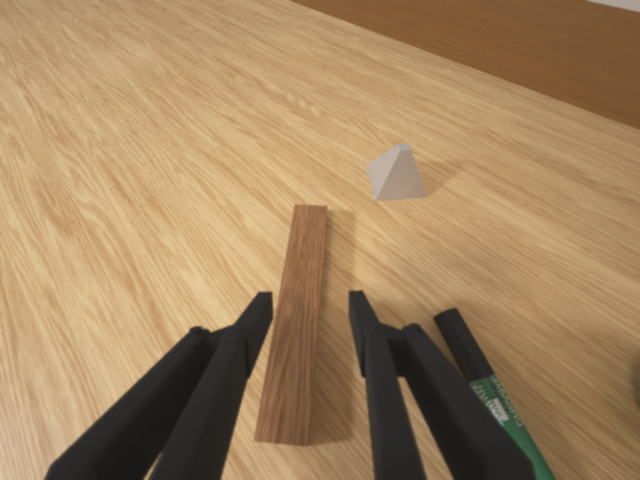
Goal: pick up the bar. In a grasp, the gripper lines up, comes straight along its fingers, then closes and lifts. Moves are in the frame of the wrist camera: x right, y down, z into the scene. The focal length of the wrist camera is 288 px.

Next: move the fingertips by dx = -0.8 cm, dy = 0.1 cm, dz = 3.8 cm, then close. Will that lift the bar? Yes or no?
Yes
